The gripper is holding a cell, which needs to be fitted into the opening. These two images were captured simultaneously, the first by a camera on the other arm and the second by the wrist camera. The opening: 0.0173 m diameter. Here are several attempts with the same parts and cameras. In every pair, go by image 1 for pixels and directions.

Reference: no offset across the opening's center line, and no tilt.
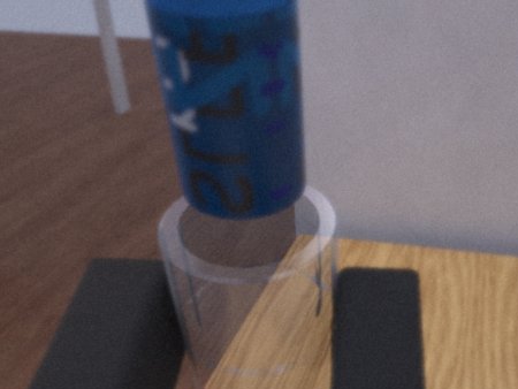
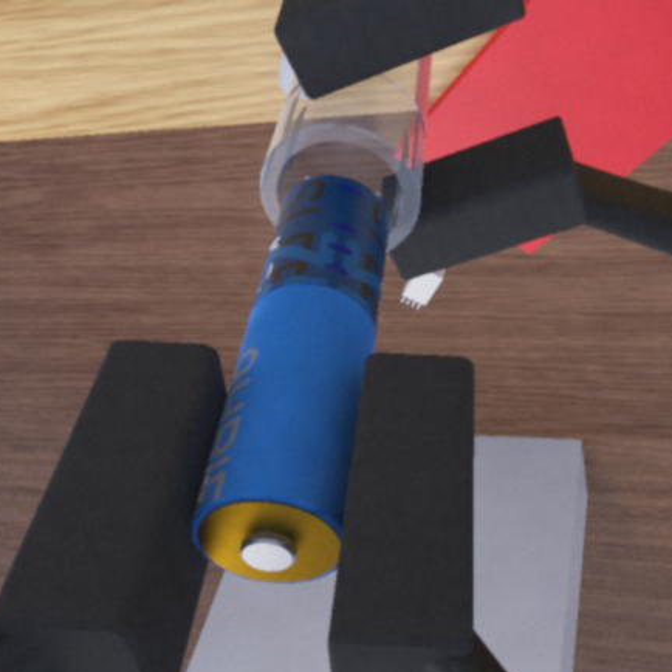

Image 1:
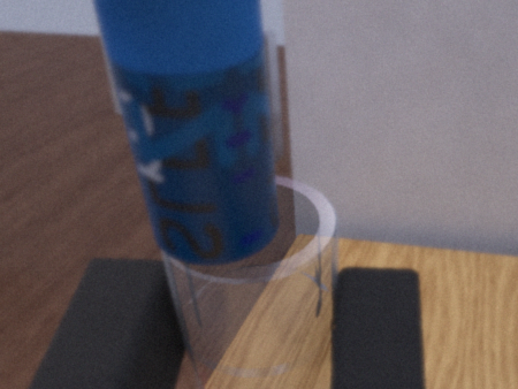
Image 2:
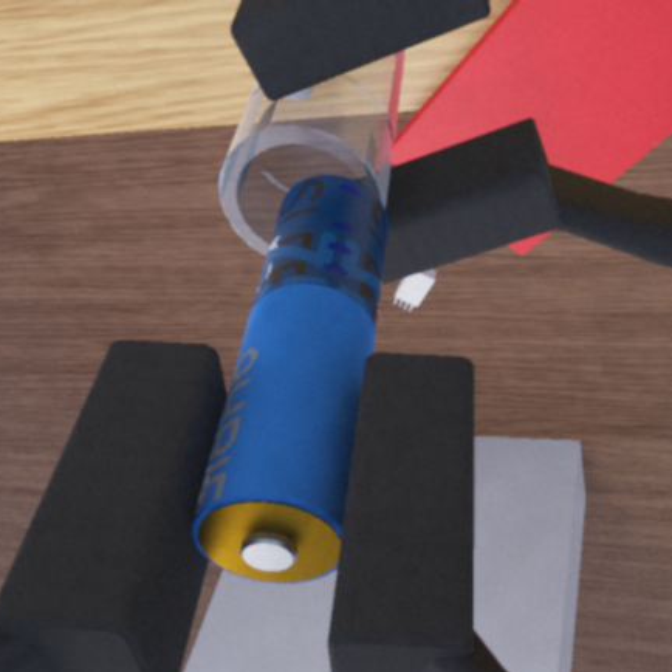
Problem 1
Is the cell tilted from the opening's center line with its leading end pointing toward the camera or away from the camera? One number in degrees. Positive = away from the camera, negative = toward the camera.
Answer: 0.1
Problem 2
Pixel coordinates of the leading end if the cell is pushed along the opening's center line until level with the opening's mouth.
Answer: [219, 238]
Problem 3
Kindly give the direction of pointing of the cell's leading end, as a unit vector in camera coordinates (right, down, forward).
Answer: [-0.03, 0.73, 0.68]
